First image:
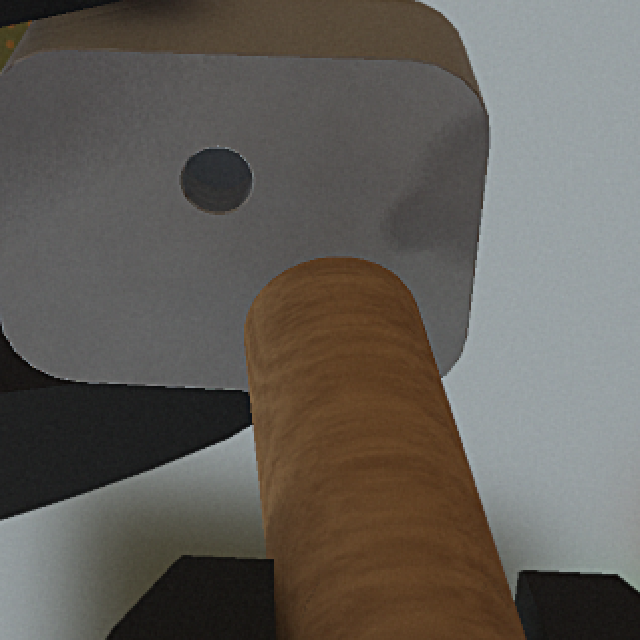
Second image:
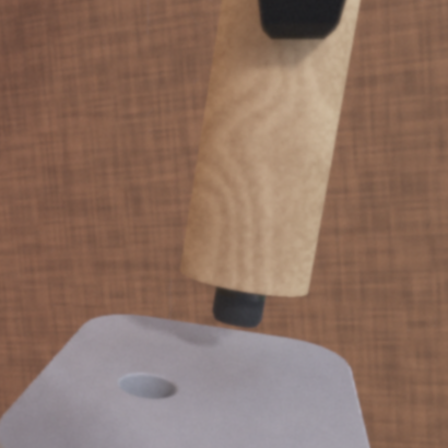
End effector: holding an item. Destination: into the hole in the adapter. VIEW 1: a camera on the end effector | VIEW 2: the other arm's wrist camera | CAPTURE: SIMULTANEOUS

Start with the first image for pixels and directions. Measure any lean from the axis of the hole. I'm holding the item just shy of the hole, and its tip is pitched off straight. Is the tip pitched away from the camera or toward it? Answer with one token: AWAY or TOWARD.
TOWARD
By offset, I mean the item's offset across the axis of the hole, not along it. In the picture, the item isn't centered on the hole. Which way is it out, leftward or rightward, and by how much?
Rightward, 9.5 mm
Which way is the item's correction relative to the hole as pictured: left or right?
Left
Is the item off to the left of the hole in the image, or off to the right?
It's off to the right.
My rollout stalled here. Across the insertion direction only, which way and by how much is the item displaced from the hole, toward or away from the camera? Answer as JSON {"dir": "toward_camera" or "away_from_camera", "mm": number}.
{"dir": "away_from_camera", "mm": 7.7}
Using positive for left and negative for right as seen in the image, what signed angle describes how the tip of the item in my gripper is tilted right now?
6.1°
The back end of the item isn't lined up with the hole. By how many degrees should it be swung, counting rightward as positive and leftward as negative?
-6.1°
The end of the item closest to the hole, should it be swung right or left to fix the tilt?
It should be swung right.
